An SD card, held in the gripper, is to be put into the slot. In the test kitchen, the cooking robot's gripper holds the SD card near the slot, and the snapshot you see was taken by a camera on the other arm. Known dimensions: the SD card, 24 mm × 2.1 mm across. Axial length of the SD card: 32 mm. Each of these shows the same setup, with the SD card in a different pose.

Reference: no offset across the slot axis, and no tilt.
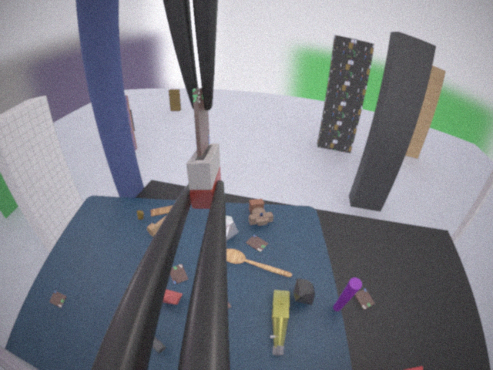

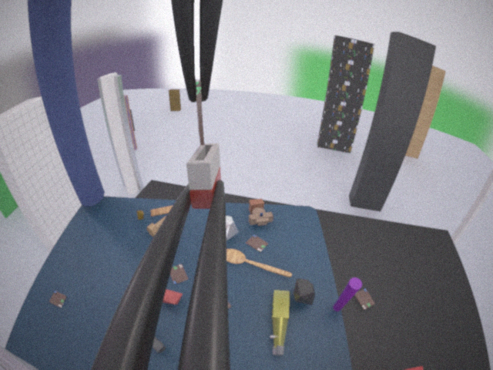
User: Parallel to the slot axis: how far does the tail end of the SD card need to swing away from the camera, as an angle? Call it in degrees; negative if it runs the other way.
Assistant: 4
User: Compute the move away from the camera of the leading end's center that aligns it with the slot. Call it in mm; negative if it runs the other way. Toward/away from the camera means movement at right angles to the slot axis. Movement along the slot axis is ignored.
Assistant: -8.1
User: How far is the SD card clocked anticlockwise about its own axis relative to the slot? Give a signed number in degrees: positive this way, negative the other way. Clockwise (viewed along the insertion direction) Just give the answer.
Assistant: 15
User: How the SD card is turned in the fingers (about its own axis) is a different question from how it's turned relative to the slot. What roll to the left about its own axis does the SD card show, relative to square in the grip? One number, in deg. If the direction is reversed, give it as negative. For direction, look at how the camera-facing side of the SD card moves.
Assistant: 0

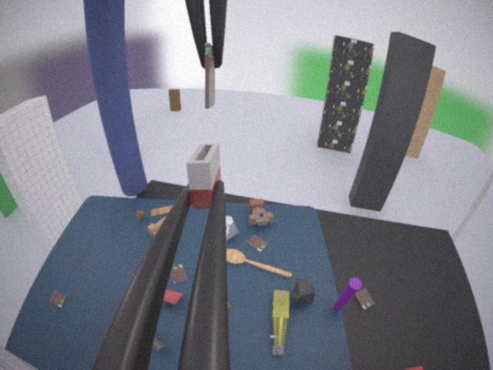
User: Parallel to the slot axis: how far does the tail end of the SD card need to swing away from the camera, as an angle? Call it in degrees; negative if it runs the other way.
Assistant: -1
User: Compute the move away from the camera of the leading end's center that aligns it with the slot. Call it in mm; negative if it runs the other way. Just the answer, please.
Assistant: -5.9
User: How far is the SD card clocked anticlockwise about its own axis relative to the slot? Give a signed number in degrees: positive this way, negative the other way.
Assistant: 2
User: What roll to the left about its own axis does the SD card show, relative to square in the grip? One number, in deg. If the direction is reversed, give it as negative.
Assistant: -3

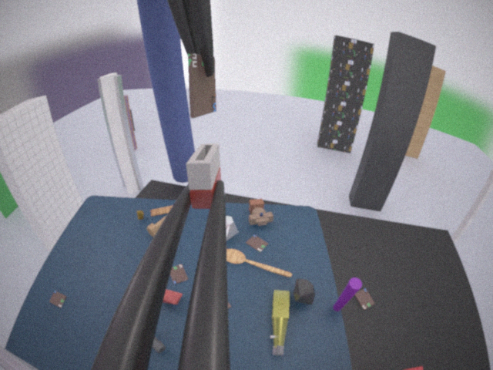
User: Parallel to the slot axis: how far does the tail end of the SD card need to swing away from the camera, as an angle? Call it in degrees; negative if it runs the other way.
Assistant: 0
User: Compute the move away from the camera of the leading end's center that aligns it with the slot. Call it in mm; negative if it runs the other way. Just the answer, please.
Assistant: -7.7
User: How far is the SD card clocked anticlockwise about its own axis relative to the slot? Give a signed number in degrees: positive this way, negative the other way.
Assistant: -19
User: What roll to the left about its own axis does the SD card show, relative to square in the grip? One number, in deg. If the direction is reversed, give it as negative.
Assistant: 0

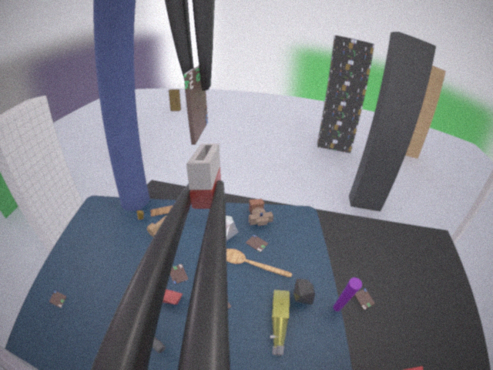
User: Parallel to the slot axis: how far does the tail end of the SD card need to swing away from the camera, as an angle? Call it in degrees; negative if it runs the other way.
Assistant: 14
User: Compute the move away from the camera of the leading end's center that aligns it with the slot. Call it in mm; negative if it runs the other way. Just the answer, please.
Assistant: 5.4
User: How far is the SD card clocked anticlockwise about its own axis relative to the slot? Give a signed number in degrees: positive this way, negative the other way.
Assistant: -4
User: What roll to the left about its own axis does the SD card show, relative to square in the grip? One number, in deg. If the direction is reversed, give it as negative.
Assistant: 1

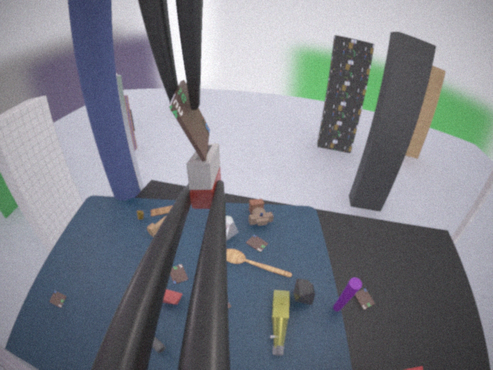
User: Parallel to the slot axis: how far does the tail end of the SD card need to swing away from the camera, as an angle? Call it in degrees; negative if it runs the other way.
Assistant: 21
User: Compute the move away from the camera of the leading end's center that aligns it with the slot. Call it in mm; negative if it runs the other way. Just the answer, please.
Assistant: 5.4
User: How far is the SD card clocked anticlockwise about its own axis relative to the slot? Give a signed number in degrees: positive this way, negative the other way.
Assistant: 0
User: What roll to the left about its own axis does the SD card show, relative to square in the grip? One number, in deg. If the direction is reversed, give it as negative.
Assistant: -4

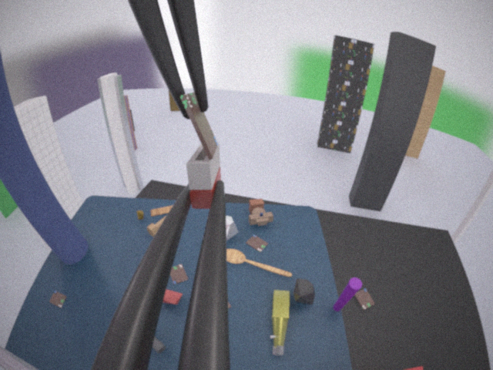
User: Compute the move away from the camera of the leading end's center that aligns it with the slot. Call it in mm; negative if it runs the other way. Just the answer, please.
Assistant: 4.4
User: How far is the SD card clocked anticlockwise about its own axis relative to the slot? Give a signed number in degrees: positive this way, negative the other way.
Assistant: 2
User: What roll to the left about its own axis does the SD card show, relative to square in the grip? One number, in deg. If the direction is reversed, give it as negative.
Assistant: 28

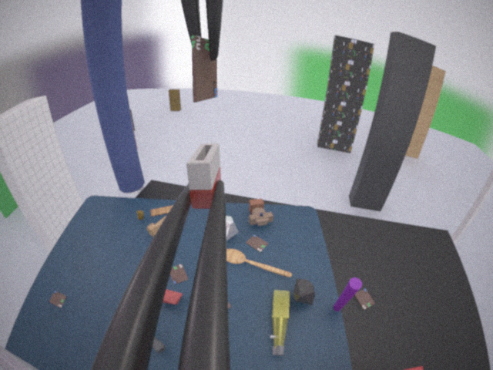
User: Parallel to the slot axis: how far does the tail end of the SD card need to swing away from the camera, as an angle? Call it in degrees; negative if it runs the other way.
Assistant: 1
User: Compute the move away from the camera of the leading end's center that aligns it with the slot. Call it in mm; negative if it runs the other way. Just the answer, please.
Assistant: -4.6
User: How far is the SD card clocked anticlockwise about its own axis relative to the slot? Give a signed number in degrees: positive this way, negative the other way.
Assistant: -16
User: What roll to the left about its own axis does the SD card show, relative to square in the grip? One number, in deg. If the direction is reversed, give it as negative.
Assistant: 16
